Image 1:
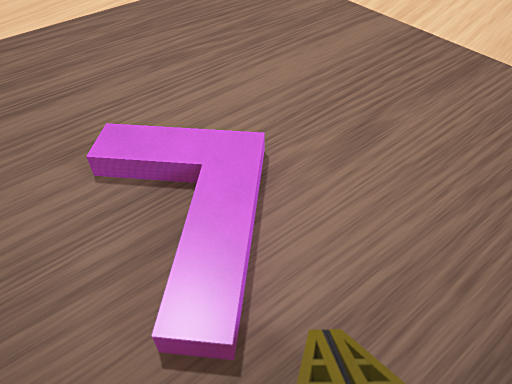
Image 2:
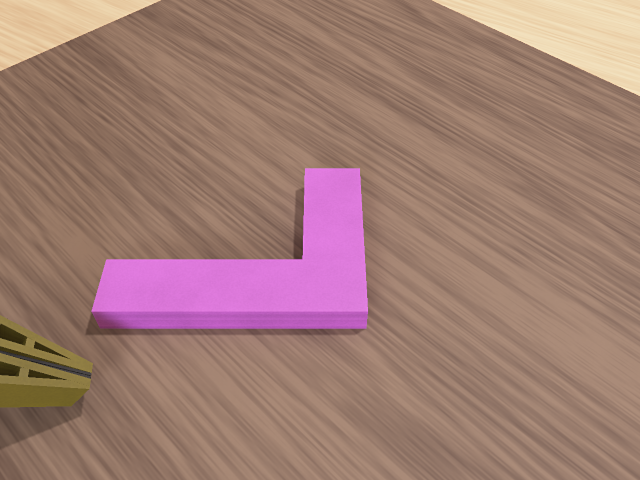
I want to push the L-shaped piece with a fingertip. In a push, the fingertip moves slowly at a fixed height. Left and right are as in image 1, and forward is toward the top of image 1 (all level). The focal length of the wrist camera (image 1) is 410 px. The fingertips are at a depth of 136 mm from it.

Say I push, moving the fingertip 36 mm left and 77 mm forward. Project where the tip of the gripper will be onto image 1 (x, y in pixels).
(227, 186)

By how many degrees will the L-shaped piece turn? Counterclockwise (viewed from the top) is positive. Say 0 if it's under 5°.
0
